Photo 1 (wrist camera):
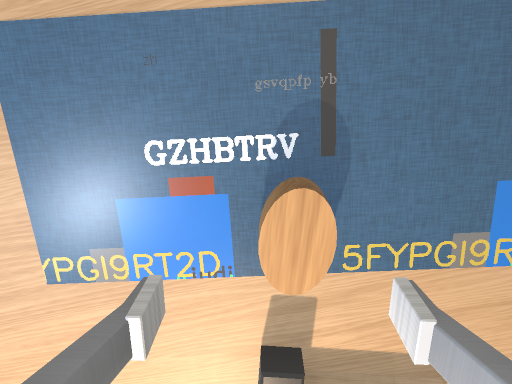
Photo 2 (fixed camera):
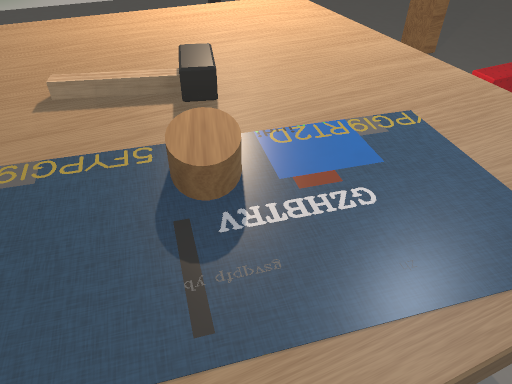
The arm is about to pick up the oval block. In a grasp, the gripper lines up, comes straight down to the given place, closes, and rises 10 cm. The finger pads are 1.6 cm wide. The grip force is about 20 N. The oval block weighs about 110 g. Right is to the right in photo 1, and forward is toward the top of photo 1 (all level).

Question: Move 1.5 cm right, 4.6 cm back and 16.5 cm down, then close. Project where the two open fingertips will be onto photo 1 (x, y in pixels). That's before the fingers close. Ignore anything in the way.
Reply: [231, 234] and [341, 235]

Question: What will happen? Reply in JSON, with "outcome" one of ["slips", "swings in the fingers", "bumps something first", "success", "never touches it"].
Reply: {"outcome": "success"}
